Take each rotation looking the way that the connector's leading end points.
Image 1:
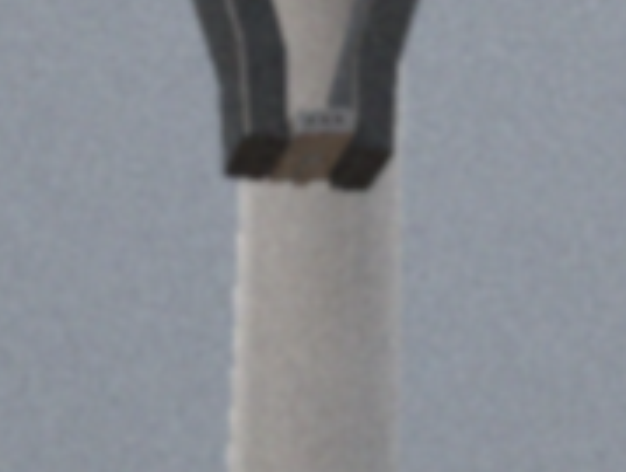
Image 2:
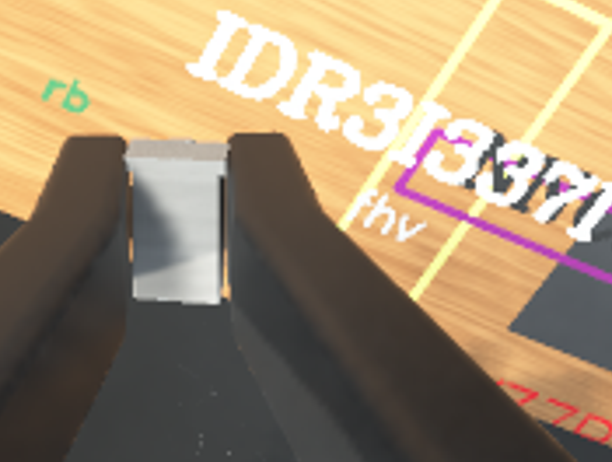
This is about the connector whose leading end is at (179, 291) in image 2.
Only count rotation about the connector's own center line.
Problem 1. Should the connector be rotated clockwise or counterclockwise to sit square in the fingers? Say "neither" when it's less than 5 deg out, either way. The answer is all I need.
Counterclockwise
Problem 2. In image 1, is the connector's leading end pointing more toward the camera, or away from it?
Toward
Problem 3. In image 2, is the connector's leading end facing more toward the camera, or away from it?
Away
